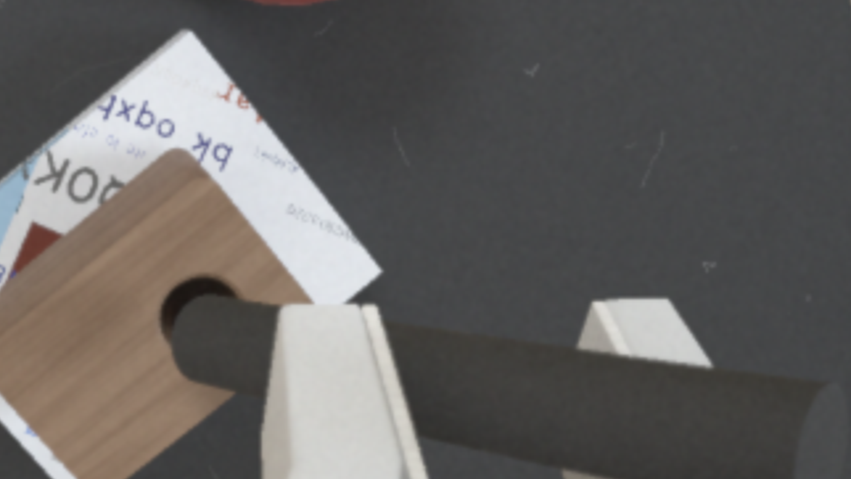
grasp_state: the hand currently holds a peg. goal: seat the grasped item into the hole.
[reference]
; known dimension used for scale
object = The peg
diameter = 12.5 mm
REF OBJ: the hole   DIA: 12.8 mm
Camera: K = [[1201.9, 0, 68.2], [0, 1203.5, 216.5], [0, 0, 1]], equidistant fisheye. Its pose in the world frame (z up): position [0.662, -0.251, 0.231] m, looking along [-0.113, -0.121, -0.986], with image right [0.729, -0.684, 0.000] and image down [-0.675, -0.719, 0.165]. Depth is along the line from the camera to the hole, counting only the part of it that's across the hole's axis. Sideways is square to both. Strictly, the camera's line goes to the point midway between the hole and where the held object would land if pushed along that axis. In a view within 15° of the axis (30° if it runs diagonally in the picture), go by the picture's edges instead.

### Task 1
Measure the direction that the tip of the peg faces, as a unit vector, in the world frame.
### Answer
[-0.45, 0.28, -0.85]
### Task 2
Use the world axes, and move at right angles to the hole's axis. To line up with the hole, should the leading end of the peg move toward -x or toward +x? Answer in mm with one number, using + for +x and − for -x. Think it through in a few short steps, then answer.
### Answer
Move to the right ≈ 0.5 mm, along [0.94, -0.33, 0.00]
Move away from the viewer ≈ 0.2 mm, along [-0.33, -0.94, 0.00]
x: 0.5 × 0.94 + 0.2 × -0.33 = 0.4 mm
Final answer: 0.4
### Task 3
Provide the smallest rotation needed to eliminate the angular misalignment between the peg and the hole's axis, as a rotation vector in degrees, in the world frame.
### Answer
[-17, -27, 0]
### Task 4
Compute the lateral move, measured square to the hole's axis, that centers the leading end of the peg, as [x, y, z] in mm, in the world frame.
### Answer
[0.4, -0.4, 0.0]
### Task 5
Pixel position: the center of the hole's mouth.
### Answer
(202,319)
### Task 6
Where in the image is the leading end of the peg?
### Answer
(206,339)
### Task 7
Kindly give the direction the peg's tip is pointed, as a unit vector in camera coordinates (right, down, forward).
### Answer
[-0.52, -0.04, 0.85]
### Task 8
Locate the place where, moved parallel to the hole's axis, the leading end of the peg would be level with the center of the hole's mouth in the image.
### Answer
(198,319)
